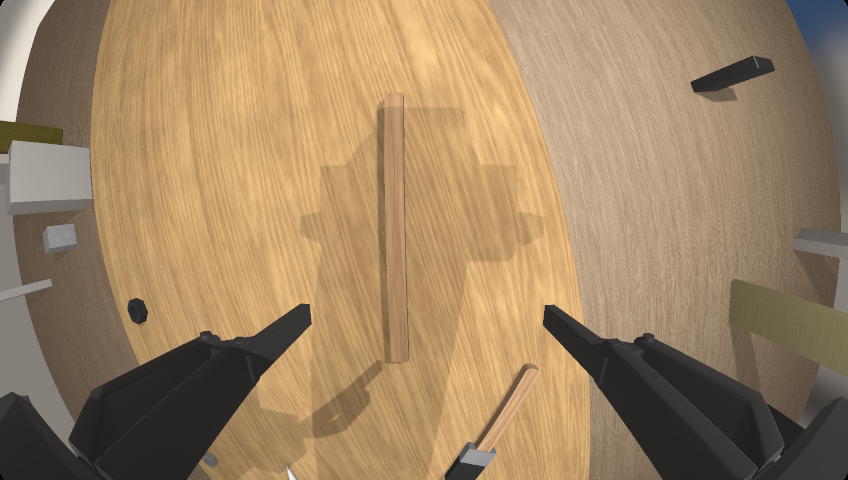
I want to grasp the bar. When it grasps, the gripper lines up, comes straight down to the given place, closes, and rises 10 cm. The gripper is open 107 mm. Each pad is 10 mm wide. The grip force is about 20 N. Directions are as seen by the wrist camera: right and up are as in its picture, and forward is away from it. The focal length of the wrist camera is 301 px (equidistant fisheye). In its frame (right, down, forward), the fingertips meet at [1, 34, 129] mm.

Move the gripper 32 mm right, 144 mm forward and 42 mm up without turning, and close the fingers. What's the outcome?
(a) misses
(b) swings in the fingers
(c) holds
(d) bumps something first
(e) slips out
d

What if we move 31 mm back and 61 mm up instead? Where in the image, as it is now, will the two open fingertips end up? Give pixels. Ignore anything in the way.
[280, 167] and [575, 168]

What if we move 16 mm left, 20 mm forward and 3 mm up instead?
[296, 299] and [499, 302]

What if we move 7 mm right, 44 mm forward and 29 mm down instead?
[349, 342] and [523, 342]

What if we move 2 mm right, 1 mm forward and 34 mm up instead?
[313, 241] and [549, 242]
